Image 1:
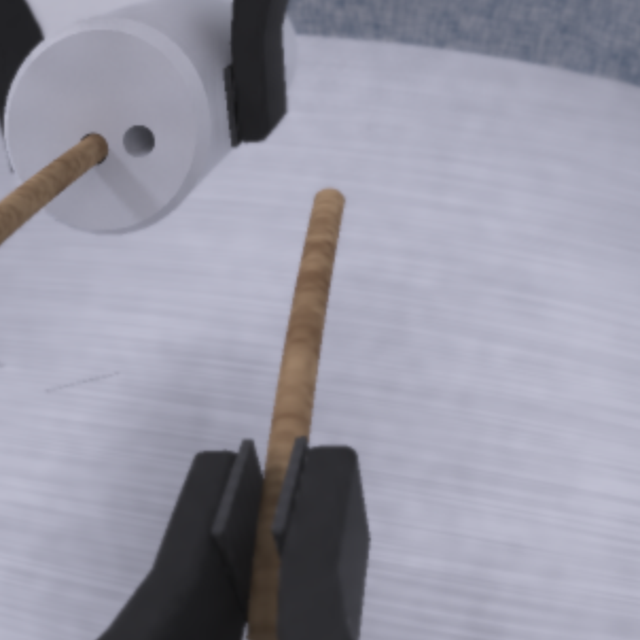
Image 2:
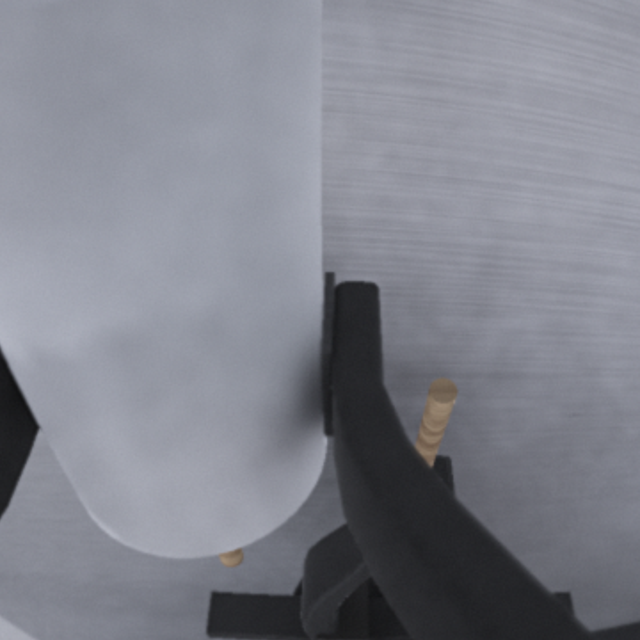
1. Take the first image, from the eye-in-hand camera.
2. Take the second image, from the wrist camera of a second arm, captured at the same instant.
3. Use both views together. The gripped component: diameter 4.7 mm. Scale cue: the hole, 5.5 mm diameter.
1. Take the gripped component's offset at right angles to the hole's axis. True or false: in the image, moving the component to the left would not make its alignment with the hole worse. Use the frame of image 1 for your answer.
True
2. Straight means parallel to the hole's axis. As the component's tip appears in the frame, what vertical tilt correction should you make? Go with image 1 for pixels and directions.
Tip tilted down
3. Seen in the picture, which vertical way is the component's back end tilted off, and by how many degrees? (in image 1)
Down, 18°
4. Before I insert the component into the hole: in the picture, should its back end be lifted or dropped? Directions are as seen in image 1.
Lifted
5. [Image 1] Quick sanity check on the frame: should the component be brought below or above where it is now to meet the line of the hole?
Above
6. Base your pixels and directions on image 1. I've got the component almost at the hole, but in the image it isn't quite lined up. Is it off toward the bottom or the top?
bottom
